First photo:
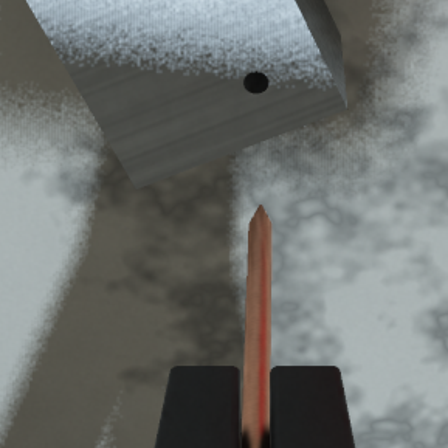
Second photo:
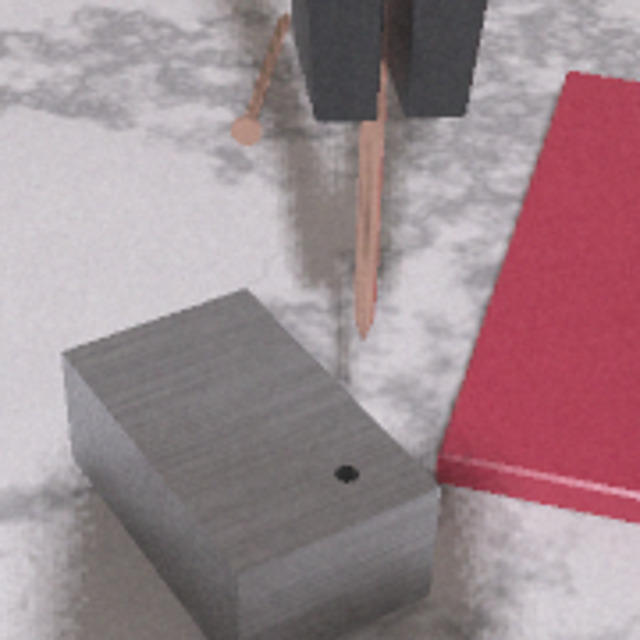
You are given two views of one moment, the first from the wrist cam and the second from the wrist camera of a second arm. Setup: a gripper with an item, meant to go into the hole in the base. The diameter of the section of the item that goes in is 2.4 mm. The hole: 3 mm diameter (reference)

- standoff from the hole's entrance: 21.8 mm

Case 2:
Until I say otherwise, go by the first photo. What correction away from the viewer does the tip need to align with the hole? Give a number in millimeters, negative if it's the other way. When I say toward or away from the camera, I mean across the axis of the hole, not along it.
-2.2

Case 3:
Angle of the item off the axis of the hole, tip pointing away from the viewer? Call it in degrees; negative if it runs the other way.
0.1
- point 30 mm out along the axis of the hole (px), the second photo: (357, 267)
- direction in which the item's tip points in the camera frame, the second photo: [-0.01, 0.75, 0.66]
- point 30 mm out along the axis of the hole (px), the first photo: (254, 234)
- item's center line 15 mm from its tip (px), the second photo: (368, 225)
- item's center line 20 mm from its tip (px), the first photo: (258, 330)
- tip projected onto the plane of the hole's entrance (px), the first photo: (261, 99)
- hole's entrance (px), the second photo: (346, 474)
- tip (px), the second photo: (363, 341)
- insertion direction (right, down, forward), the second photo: [-0.02, 0.75, 0.66]
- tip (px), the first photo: (260, 206)
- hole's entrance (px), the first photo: (256, 82)
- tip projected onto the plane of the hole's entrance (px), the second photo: (355, 486)
